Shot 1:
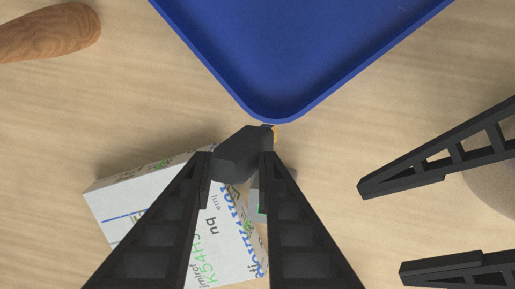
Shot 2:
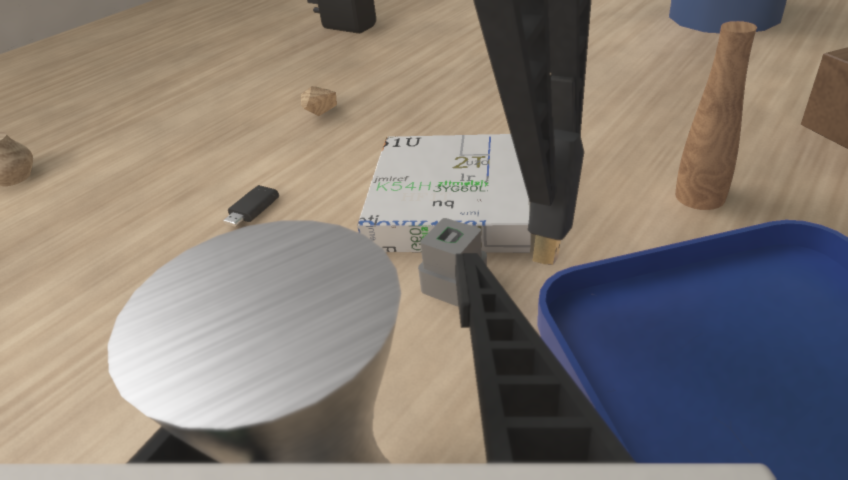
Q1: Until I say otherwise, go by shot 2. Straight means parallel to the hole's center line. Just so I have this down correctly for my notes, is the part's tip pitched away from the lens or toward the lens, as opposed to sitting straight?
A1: Toward
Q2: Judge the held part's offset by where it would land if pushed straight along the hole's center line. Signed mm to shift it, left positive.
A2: 35 mm
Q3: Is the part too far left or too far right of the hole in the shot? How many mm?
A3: Right, 35 mm
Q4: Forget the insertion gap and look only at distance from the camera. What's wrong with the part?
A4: Too close to the camera.
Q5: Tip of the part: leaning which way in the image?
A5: Left
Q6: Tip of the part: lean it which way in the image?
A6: Right
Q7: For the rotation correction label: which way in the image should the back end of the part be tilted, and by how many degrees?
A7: Left, 6°
